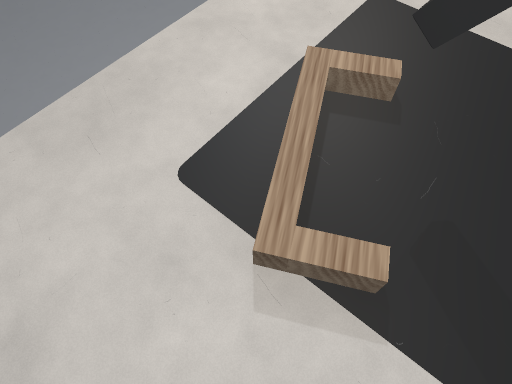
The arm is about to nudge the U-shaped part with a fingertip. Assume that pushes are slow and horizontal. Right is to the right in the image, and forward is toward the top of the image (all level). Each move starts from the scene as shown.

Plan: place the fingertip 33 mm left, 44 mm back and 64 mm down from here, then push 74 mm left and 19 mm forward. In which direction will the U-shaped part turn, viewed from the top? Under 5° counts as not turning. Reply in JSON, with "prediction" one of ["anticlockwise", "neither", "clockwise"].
{"prediction": "clockwise"}

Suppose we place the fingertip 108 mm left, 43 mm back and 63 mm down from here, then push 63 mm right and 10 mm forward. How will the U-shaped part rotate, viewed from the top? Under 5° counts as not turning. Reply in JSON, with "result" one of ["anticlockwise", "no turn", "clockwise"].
{"result": "anticlockwise"}

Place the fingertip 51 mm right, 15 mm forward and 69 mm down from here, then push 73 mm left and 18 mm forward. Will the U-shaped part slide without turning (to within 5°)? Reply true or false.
false

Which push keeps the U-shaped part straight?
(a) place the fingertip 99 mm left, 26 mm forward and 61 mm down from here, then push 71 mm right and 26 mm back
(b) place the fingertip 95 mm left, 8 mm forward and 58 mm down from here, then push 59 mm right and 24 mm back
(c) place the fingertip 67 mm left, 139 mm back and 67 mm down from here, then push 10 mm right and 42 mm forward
(c)

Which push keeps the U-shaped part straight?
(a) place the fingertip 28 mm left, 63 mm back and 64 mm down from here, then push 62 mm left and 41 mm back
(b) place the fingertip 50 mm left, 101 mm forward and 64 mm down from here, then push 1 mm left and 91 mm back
(b)
